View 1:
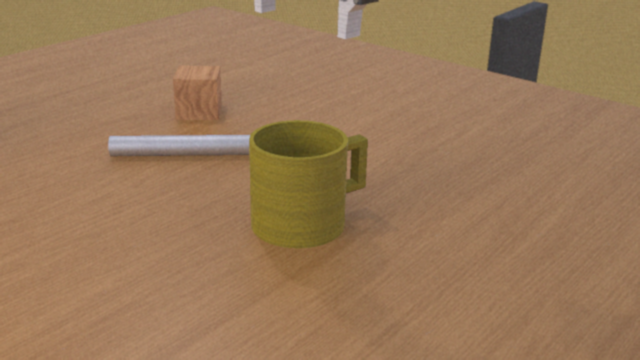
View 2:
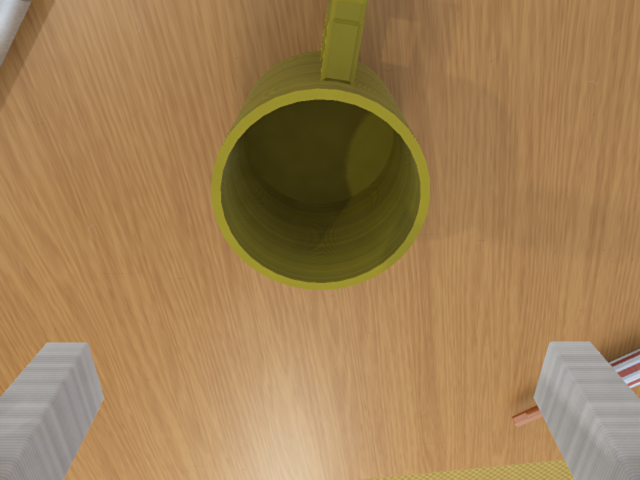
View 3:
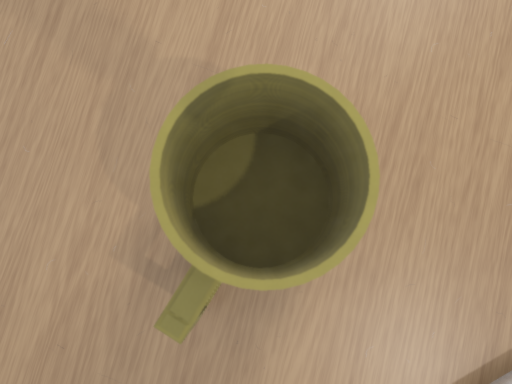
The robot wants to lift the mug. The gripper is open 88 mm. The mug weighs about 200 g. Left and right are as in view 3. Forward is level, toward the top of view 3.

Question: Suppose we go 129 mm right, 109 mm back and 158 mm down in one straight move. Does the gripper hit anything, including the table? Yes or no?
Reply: No
